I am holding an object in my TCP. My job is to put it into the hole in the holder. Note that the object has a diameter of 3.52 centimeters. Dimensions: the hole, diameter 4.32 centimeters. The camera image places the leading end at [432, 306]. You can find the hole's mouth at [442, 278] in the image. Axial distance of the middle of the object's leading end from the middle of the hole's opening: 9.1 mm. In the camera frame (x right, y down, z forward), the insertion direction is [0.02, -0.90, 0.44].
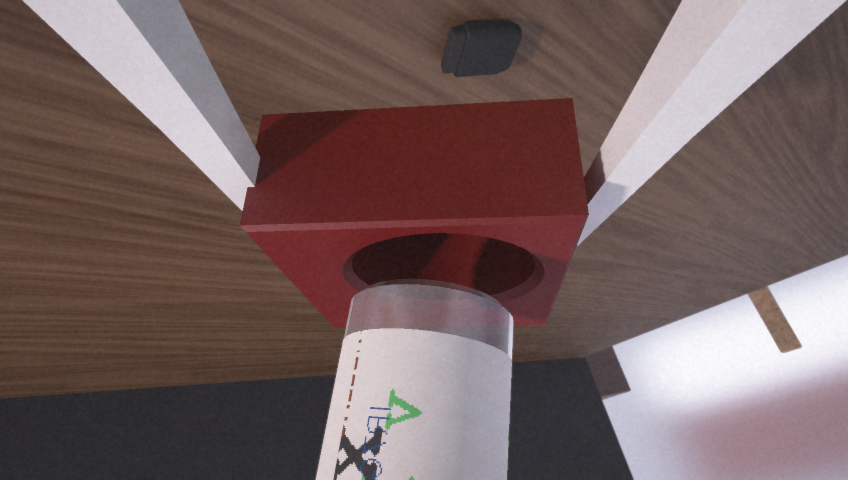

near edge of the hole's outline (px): [444, 237]
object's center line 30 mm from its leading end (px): [414, 454]
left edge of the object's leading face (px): [362, 299]
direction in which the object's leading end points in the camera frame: [0.12, -0.89, 0.45]
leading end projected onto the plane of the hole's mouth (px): [432, 268]
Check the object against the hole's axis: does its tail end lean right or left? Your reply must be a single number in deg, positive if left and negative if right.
6
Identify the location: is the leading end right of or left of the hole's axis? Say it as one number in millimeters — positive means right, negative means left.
-2.3
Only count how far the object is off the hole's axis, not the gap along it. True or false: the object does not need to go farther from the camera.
False
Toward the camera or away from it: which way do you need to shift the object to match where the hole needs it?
Away
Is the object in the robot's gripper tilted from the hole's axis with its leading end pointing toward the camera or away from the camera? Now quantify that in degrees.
away, 1°
